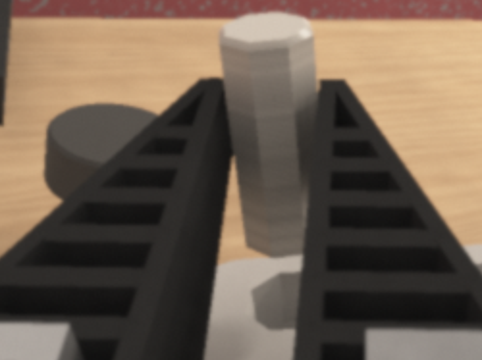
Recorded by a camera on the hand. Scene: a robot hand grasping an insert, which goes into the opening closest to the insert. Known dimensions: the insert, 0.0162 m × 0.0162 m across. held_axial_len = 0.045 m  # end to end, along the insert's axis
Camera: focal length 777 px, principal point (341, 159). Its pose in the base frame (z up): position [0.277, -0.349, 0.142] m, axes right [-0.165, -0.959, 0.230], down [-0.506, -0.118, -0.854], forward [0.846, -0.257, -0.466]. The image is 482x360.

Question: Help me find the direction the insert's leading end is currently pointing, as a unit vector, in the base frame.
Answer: [-0.03, -0.28, -0.96]
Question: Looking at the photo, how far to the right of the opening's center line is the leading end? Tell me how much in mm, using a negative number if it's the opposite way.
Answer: +0.4
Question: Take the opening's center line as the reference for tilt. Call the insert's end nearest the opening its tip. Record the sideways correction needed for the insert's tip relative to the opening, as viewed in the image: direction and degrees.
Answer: Right, 2.3°
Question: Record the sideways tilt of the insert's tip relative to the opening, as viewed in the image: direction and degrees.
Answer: Left, 2.3°
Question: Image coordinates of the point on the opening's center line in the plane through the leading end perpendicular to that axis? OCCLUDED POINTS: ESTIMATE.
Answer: (285, 247)
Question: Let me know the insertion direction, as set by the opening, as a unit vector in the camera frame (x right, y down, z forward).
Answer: [0.09, 0.88, 0.47]
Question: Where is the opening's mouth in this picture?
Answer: (293, 299)
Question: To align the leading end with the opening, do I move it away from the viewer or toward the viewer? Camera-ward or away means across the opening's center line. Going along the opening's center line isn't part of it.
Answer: Toward
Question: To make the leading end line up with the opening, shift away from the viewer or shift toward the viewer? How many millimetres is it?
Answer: Toward, 3.7 mm
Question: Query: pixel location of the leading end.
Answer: (285, 236)
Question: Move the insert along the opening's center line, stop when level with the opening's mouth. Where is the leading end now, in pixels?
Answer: (293, 287)
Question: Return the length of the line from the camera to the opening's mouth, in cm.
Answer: 16.3 cm
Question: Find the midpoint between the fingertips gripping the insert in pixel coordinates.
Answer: (275, 112)
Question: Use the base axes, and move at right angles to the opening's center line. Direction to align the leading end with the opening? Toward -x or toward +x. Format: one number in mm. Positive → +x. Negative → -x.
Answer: -3.7
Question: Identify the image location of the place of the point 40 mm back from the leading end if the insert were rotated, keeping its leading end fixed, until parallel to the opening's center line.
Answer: (257, 50)
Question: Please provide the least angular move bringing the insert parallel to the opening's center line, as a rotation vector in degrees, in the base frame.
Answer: [-2, 2, 0]
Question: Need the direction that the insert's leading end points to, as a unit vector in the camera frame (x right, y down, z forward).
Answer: [0.05, 0.87, 0.49]
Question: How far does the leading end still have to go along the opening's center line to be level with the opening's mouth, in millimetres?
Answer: 12.9 mm
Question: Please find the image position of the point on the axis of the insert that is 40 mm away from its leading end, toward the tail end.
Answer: (267, 51)
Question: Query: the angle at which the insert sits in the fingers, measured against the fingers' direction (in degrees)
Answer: 103.5°
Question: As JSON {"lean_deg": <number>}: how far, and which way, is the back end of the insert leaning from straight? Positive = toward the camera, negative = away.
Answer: {"lean_deg": 1.8}
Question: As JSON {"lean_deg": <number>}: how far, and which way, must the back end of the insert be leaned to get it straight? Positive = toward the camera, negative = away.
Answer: {"lean_deg": -1.8}
